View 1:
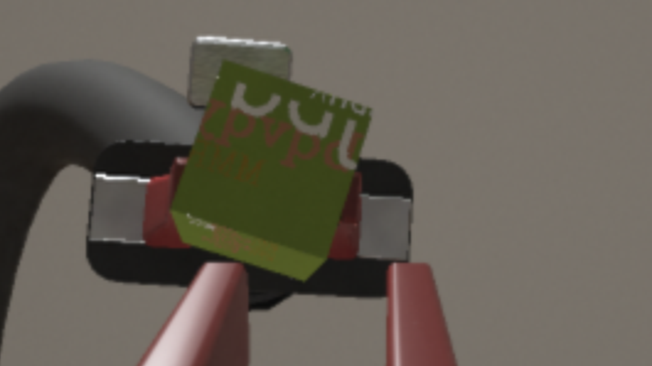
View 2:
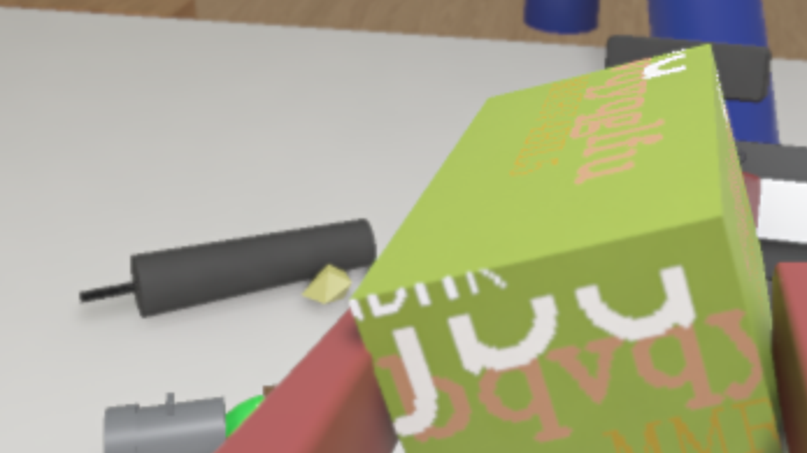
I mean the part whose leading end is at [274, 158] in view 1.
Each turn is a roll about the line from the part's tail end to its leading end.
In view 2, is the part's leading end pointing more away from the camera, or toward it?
away
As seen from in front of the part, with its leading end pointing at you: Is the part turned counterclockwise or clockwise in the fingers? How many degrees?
14 deg clockwise
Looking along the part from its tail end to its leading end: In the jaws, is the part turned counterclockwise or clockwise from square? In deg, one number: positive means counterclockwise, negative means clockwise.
14
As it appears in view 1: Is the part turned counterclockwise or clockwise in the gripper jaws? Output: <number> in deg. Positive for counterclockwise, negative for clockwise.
-14
